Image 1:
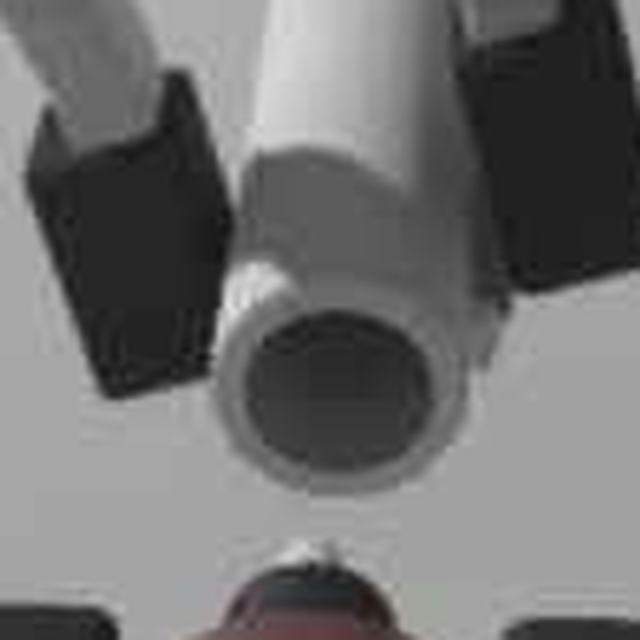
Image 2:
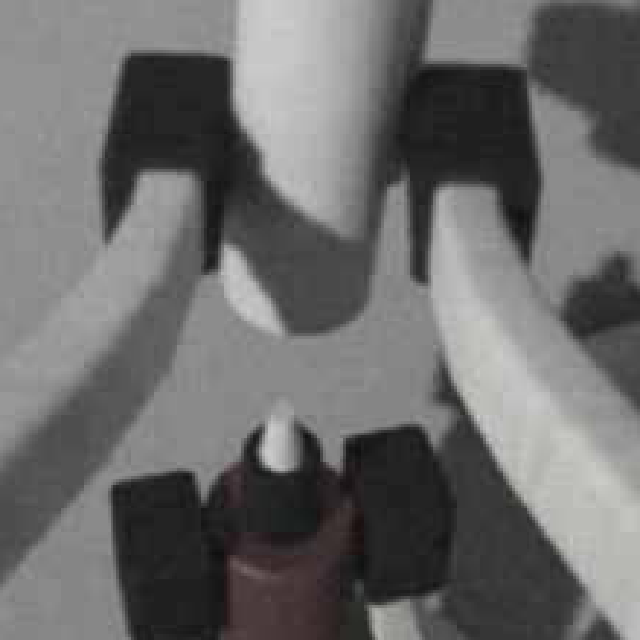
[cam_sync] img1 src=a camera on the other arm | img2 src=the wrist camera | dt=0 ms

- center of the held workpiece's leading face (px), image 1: (338, 393)
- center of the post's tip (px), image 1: (311, 560)
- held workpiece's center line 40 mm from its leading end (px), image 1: (369, 70)
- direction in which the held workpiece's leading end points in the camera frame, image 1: [-0.08, 0.61, -0.79]
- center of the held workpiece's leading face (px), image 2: (297, 280)
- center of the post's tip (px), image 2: (283, 412)
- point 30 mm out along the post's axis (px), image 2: (288, 190)
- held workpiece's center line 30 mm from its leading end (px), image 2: (324, 25)
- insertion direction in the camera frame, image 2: [0.00, 0.78, 0.62]
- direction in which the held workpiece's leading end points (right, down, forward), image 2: [-0.05, 0.77, 0.64]
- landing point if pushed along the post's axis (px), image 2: (293, 404)
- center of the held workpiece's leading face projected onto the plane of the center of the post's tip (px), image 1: (336, 573)

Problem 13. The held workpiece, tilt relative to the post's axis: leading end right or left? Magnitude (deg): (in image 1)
left, 2 deg

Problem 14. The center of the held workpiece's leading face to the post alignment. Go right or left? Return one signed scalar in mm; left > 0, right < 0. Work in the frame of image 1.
+1.2

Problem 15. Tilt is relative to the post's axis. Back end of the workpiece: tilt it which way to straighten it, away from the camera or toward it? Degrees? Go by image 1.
Away from the camera, 2°

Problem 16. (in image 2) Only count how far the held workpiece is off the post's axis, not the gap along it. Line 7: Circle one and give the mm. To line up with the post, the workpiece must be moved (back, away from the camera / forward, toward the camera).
Forward, toward the camera, 1.1 mm

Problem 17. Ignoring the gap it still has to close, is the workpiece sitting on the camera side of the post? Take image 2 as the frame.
No
